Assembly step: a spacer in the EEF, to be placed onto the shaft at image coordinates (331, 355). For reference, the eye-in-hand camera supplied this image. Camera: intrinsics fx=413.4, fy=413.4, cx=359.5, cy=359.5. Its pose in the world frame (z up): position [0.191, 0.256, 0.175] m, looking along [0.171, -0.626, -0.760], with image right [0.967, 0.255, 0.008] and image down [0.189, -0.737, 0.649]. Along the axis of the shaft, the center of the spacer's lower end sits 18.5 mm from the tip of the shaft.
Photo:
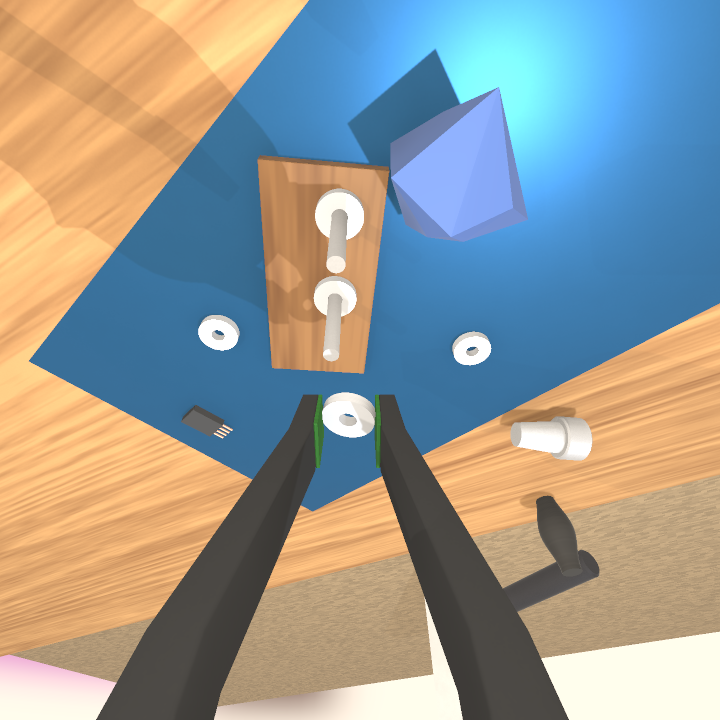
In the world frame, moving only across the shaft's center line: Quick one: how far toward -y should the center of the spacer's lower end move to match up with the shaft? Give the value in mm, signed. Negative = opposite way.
-9.5
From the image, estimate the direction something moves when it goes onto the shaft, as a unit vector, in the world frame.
[0.00, 0.00, -1.00]
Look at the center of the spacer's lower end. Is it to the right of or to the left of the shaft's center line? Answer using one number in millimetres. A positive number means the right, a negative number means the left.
8.1
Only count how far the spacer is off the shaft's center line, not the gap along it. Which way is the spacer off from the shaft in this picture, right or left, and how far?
Right, 8.1 mm
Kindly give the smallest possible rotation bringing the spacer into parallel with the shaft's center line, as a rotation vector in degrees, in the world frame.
[-3, 9, 0]
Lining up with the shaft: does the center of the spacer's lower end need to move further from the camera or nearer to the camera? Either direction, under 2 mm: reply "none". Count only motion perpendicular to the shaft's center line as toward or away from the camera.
nearer
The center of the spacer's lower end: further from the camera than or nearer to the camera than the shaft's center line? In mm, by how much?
further, 11.3 mm
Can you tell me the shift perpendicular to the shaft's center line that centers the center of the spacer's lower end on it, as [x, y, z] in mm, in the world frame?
[-10.1, 9.5, 0.0]
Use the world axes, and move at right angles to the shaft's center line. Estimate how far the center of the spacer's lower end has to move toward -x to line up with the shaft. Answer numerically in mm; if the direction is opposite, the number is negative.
10.1
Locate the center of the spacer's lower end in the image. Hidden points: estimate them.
(349, 410)
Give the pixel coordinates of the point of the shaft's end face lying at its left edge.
(323, 354)
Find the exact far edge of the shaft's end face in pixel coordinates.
(330, 361)
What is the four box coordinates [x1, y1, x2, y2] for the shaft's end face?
[323, 348, 339, 361]
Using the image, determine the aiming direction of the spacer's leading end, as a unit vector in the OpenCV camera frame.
[0.16, -0.64, 0.75]
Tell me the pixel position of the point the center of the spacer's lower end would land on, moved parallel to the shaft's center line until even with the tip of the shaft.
(350, 377)
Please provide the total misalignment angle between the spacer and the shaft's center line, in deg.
9°
